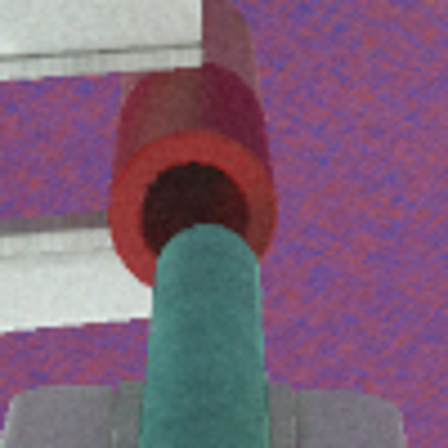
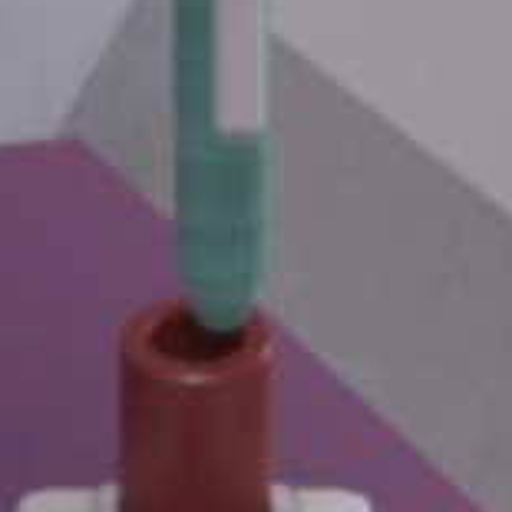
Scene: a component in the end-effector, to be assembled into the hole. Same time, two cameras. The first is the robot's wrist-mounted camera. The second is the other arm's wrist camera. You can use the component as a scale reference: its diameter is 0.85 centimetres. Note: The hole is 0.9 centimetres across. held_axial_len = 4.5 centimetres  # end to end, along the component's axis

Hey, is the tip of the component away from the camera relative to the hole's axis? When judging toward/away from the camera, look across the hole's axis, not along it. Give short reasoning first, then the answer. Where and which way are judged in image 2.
Image 2: tip at (221, 315), hole at (196, 333)
Image 1: tip at (207, 250), hole at (193, 216)
Let g be the gap along the axis, d the offset away from image 2's camera, and s the offset to the right in image 2
s ≈ 2.3 mm
In image 2 it looks 1.6 mm out along the axis: 0.87 g + 0.49 d - 0.01 s = 1.6
In image 1 it looks 1.2 mm across the axis (right is positive): 1.0 d - 0.04 s = 1.2
Solving: g = 1.1 mm, d = 1.3 mm
So: yes
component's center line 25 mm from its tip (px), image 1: (204, 411)
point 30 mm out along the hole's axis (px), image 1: (197, 413)
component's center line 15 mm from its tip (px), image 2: (221, 164)
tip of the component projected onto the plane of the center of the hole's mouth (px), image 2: (221, 327)
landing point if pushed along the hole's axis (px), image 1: (207, 244)
